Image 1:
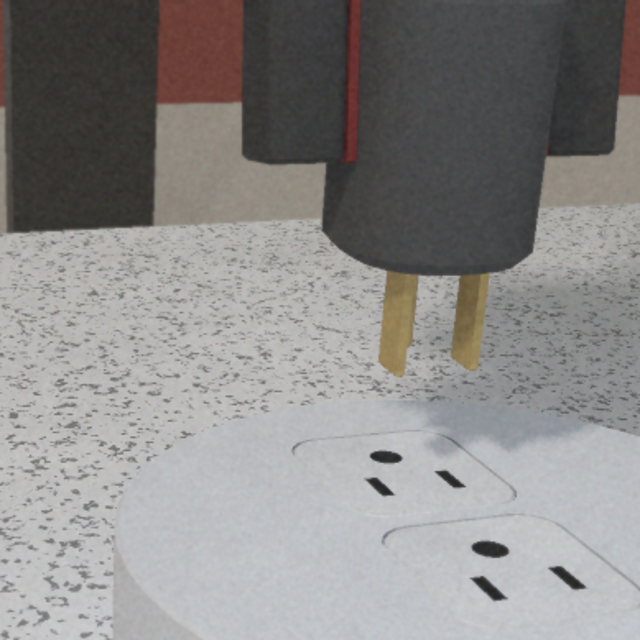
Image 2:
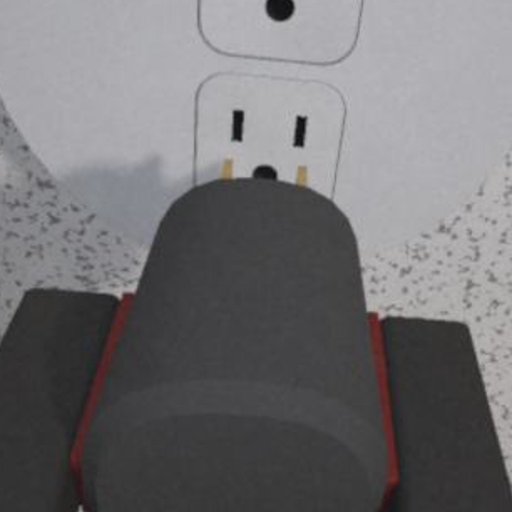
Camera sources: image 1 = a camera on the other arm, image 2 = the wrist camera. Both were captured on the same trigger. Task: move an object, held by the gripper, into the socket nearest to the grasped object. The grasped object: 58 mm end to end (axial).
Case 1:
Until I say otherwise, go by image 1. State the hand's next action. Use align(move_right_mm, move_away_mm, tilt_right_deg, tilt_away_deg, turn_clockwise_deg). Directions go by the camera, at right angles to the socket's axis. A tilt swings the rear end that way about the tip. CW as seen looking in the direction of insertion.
align(0.0, -0.1, 0, 0, 0)
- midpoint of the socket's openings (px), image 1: (401, 470)
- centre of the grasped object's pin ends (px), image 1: (413, 357)
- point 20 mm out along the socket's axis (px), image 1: (413, 355)
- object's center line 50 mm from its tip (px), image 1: (447, 32)
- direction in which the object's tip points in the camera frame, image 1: [-0.04, 0.91, 0.41]
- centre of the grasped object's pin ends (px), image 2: (262, 201)
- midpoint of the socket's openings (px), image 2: (267, 151)
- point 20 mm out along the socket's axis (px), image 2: (262, 202)
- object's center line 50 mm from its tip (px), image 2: (238, 443)
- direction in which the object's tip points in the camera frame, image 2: [0.00, -0.49, 0.87]
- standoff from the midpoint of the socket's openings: 19.7 mm
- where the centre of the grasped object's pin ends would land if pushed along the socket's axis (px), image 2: (267, 151)
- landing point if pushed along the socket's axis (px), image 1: (401, 470)
